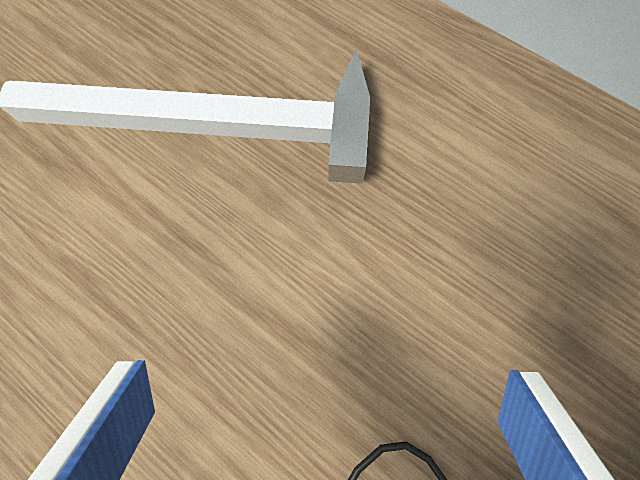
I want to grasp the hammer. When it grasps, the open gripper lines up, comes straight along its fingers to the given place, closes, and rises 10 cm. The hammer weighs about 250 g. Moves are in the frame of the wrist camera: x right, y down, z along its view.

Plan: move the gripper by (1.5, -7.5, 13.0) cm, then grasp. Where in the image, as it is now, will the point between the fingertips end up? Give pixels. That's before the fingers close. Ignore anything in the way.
(348, 174)

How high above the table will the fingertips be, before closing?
1.1 cm

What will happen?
It's held firmly, and lifts cleanly.

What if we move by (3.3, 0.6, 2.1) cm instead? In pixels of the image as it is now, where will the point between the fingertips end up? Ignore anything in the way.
(435, 383)

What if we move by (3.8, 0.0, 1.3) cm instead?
(460, 373)
